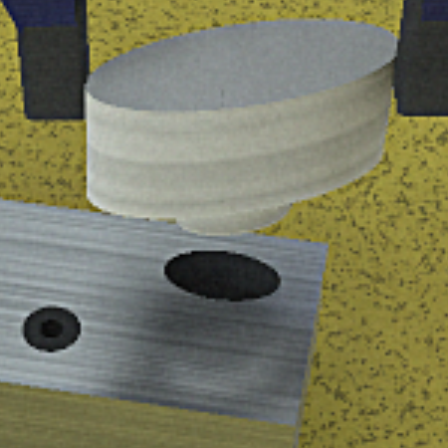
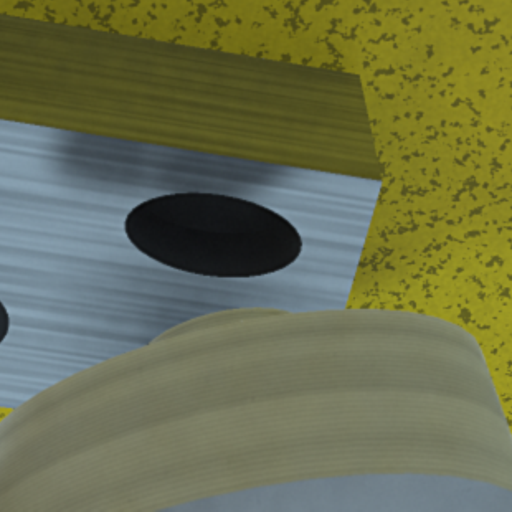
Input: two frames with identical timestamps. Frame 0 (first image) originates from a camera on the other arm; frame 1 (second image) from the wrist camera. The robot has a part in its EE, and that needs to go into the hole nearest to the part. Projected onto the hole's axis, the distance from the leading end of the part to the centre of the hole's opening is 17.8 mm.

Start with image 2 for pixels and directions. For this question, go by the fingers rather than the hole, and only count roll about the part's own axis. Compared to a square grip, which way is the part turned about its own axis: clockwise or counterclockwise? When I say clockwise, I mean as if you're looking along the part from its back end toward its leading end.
counterclockwise
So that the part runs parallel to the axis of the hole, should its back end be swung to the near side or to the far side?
far side
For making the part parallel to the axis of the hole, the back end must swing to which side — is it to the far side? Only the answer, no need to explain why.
yes
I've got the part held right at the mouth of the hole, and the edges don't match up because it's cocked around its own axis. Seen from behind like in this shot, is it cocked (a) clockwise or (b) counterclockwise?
b
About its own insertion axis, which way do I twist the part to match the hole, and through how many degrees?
Clockwise, through 26 degrees.
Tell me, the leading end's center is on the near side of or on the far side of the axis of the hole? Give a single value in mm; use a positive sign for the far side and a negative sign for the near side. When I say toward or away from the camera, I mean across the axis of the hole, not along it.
2.0
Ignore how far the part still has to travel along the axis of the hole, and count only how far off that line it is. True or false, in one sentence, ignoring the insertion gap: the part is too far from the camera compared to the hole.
True, it is too far from the camera.
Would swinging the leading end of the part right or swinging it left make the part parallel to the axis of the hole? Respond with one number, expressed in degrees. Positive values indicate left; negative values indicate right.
-1
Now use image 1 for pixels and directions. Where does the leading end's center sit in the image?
(233, 212)
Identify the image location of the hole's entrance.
(222, 275)
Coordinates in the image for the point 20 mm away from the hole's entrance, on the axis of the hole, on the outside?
(225, 194)
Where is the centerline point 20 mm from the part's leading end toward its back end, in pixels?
(240, 116)
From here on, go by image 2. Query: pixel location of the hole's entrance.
(213, 236)
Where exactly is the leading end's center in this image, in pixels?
(225, 355)
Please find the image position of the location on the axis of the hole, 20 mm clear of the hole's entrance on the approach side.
(212, 354)
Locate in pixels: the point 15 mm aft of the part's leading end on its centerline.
(228, 458)
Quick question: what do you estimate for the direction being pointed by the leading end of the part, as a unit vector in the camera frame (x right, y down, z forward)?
[-0.03, -0.37, 0.93]
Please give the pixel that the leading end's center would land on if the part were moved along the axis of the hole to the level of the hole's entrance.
(224, 249)
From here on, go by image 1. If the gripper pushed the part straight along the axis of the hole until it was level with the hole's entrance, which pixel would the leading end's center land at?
(229, 283)
